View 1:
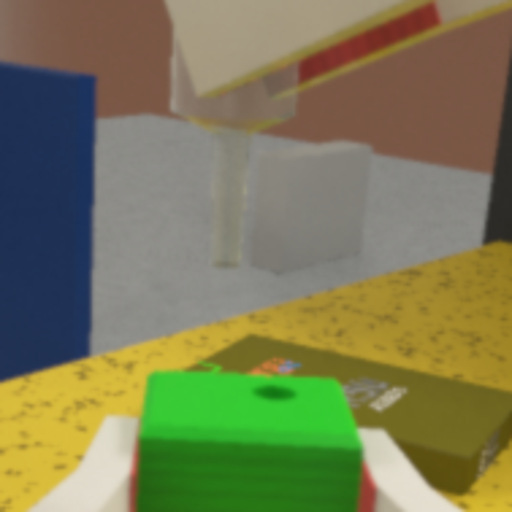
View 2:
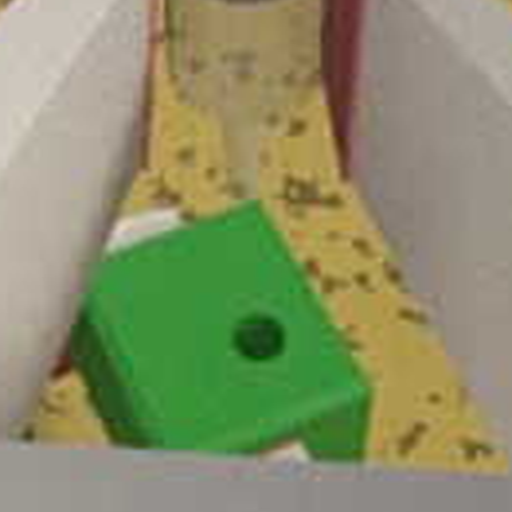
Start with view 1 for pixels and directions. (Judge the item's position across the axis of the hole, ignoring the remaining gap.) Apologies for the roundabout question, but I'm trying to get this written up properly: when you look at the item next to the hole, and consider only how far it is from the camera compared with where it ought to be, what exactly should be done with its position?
Move it closer to the camera
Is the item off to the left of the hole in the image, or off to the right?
It's off to the left.
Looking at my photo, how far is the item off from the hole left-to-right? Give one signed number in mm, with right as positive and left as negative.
-8.9 mm
